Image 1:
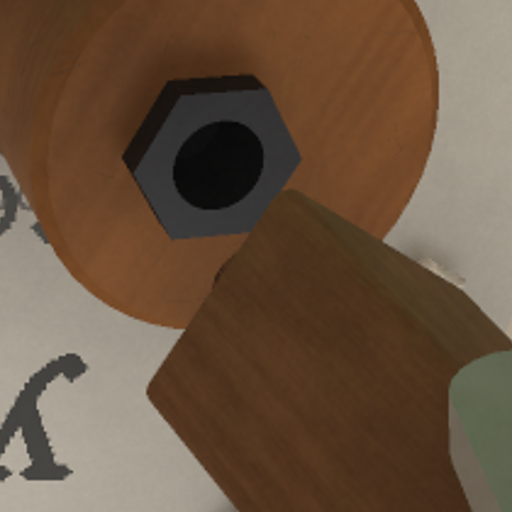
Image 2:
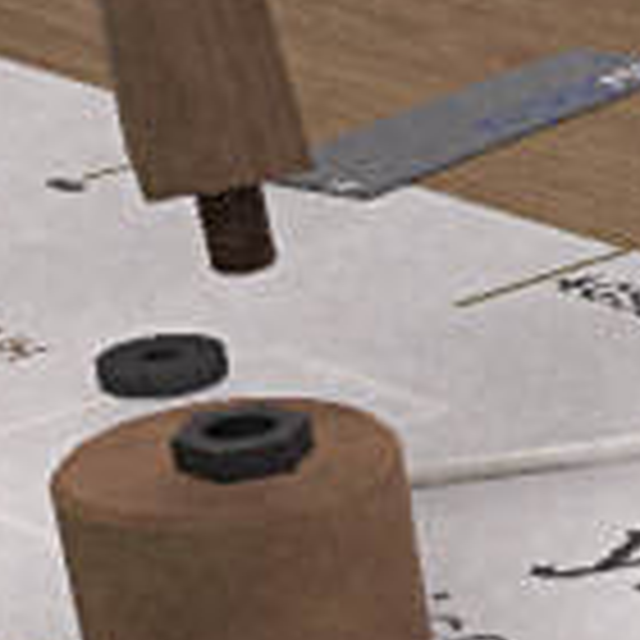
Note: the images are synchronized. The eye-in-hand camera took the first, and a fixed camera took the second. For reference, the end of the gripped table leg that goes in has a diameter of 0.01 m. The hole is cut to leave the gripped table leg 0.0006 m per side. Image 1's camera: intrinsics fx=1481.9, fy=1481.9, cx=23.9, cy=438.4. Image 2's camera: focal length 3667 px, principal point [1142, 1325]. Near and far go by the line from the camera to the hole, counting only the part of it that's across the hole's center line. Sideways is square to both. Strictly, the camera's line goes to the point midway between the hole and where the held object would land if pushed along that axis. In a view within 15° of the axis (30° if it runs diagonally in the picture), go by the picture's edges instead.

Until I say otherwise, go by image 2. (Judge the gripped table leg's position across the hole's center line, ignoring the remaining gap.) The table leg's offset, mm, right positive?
5 mm

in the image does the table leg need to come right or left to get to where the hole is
left

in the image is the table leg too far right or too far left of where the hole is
too far right

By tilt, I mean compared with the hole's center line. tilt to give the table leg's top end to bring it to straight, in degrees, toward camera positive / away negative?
-5°

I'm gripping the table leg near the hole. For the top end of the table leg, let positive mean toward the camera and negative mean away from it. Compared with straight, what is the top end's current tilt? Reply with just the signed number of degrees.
5

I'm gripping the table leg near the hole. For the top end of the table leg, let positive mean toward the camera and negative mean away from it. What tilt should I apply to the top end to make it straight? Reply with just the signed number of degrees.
-5

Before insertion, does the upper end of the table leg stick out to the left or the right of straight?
left

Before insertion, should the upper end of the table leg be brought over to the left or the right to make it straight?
right
